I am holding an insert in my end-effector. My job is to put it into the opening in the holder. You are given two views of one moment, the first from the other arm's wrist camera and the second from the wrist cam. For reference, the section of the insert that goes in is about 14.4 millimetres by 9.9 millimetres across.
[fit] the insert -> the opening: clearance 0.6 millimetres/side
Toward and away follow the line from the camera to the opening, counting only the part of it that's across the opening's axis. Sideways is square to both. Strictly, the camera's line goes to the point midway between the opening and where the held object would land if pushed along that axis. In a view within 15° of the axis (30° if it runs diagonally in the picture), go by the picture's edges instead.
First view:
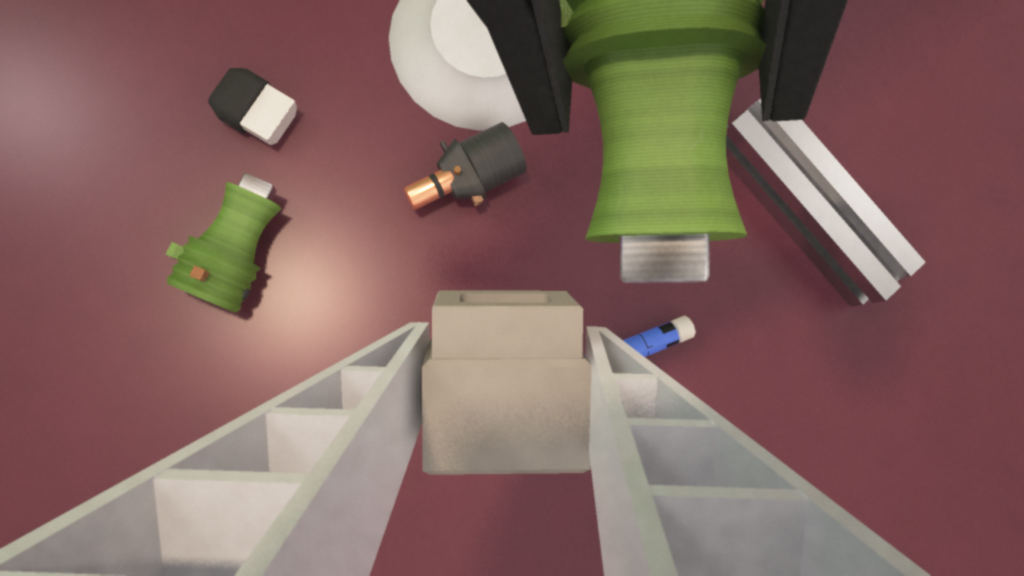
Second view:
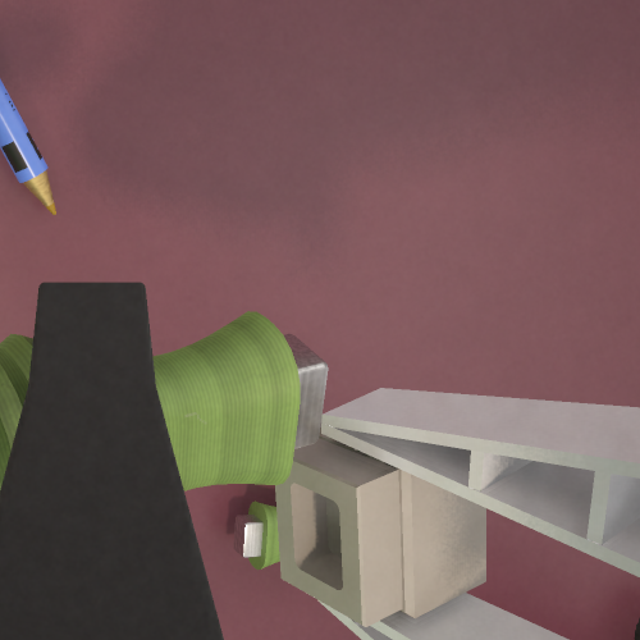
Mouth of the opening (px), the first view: x=505, y=297
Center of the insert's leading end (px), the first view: x=664, y=281
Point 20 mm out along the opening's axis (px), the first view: x=506, y=179
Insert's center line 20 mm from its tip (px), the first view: x=663, y=164
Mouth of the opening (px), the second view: x=316, y=536
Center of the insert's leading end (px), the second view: x=305, y=387
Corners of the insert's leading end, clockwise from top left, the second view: x=292, y=333, x=328, y=364, x=318, y=442, x=283, y=408
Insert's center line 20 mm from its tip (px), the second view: x=186, y=419
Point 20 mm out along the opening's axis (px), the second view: x=216, y=579
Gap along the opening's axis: 3 mm
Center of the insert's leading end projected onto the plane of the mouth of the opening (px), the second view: x=321, y=382
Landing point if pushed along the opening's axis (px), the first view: x=664, y=300
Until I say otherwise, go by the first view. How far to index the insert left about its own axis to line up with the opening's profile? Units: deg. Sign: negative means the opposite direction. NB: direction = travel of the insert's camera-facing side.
-16
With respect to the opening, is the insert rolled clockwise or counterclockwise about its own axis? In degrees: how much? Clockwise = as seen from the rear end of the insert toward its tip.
16° clockwise
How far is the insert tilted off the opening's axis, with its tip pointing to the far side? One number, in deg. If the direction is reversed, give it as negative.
-8
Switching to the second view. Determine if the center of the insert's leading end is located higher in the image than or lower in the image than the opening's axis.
Higher
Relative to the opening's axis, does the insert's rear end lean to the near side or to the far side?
Far side
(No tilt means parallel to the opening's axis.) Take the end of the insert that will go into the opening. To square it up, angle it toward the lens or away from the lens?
Away from the lens
